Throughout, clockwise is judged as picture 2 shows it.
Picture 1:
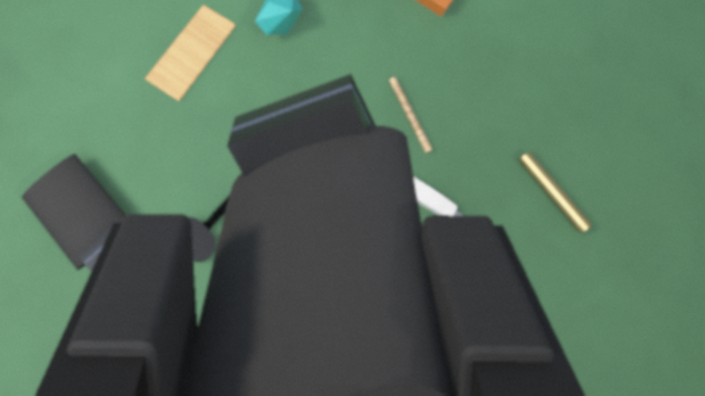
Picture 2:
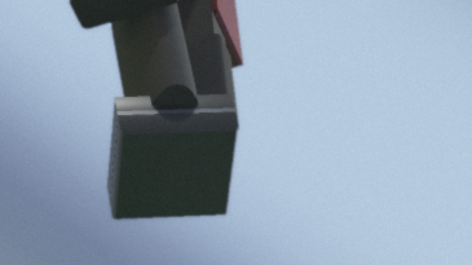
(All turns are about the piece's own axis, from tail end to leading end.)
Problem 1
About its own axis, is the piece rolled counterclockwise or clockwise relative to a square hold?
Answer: clockwise
